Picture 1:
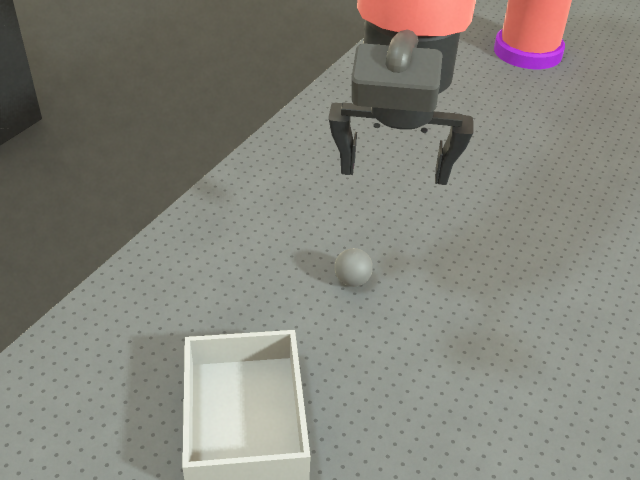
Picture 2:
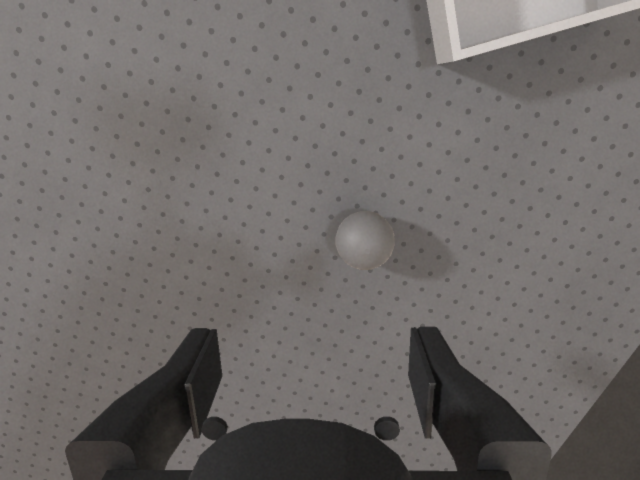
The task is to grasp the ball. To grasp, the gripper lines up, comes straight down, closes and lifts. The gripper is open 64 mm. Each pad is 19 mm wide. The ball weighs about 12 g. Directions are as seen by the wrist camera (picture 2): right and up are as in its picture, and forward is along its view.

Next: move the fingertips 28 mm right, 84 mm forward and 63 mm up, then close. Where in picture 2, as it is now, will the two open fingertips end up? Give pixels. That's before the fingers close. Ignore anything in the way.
(307, 194) and (427, 192)

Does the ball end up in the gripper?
No

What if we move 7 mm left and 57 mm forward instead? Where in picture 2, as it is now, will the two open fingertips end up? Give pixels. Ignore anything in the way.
(233, 320) and (369, 319)

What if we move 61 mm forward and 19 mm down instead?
(249, 358) and (382, 357)

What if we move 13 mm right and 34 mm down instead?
(257, 453) and (446, 453)

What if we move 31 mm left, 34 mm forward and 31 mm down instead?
(165, 406) and (318, 405)

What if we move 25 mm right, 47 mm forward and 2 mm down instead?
(299, 329) and (442, 328)

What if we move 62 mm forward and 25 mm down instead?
(250, 370) and (382, 370)

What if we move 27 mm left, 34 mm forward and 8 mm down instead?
(174, 350) and (326, 350)

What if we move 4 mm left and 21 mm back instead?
(188, 371) and (410, 370)
